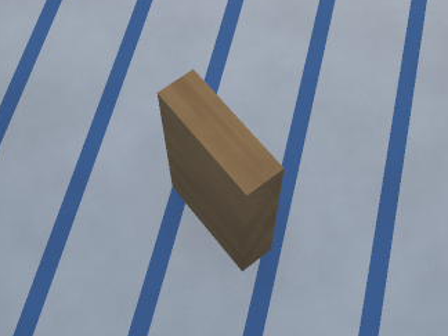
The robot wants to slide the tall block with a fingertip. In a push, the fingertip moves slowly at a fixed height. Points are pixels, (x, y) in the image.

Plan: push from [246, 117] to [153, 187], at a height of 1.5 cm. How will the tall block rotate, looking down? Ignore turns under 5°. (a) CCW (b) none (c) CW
a
